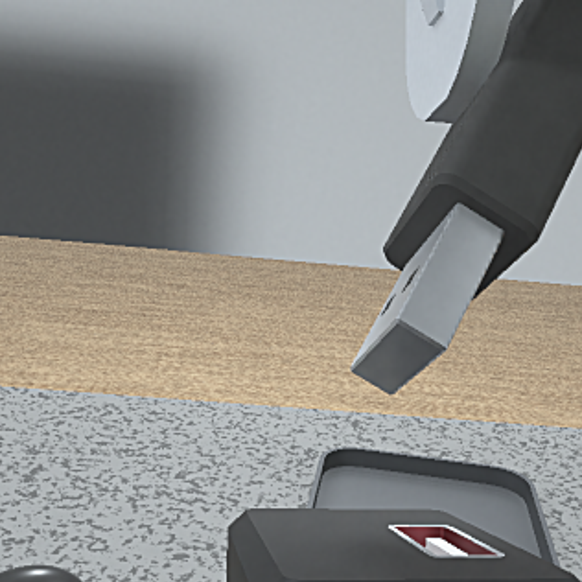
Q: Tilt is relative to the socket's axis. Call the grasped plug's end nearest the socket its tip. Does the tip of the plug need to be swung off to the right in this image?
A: Yes.
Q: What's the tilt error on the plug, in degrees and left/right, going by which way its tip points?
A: 21.7° left
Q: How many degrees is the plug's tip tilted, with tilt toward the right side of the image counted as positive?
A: -21.7°
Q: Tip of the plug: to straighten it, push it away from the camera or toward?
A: Away
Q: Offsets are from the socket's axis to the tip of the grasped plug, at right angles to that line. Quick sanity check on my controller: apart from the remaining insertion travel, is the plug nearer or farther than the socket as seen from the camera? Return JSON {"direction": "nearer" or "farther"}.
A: {"direction": "nearer"}
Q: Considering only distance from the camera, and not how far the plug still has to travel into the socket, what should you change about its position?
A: Move it farther from the camera
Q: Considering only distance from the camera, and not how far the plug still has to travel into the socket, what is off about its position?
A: It is too close to the camera
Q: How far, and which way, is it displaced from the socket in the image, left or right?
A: 5 mm left
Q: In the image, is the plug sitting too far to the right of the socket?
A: No
